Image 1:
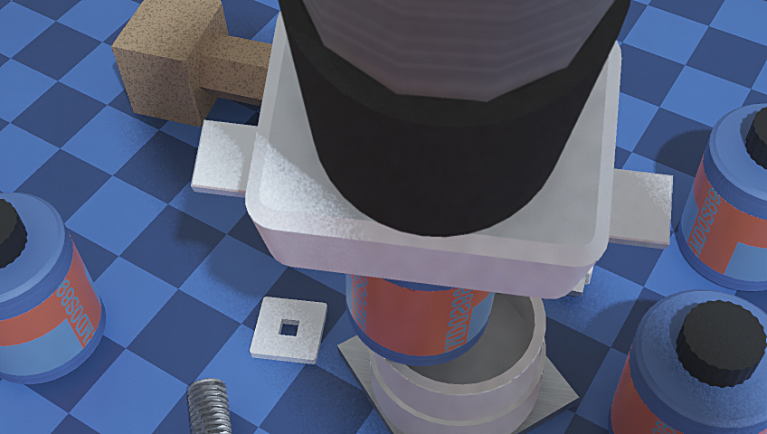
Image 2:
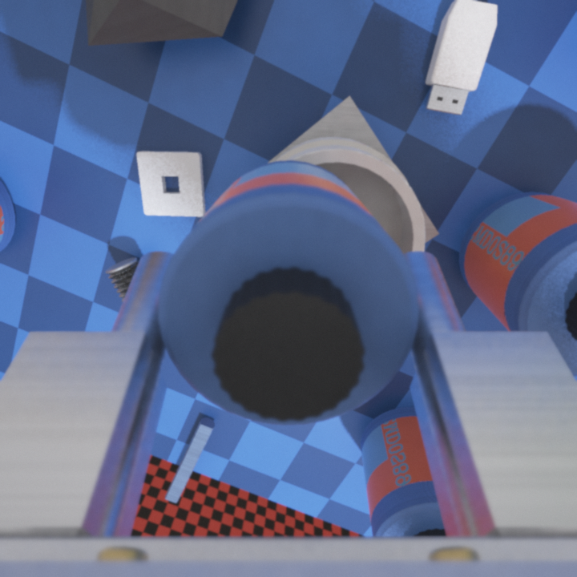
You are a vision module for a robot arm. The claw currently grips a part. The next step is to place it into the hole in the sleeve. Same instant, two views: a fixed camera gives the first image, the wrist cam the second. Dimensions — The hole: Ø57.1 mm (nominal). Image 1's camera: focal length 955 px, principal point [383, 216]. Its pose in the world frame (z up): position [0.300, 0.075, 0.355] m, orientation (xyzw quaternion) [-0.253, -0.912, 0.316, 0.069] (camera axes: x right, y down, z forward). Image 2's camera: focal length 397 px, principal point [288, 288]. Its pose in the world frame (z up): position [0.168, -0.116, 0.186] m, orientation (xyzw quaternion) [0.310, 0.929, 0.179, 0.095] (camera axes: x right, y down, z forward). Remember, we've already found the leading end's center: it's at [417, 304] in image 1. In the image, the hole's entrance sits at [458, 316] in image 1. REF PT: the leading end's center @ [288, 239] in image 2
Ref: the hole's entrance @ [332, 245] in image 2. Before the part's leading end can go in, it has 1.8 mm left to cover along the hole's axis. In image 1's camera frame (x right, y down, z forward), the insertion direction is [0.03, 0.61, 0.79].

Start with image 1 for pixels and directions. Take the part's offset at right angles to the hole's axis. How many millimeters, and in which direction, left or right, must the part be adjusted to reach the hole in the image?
15.3 mm, right

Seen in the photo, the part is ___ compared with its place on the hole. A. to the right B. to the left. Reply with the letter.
B

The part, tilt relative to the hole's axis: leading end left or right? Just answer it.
Left

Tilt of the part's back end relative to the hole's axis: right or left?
Right
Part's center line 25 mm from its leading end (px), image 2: [288, 263]
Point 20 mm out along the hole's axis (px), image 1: [459, 286]
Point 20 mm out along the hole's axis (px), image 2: [334, 264]
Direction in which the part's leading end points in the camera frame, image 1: [-0.03, 0.60, 0.80]
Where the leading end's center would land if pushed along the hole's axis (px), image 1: [417, 307]
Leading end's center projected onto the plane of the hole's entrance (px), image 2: [288, 238]

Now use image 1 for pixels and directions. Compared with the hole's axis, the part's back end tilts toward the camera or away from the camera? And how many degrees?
0°

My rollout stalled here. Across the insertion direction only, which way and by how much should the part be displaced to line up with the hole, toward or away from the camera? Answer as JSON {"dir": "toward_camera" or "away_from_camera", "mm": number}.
{"dir": "toward_camera", "mm": 3.5}

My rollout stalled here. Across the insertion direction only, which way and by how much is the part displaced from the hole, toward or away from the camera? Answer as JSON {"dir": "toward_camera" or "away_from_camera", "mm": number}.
{"dir": "away_from_camera", "mm": 3.5}

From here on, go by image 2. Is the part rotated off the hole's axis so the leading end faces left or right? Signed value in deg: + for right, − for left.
-4

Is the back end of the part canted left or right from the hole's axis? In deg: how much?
4° right

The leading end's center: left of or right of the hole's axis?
Left
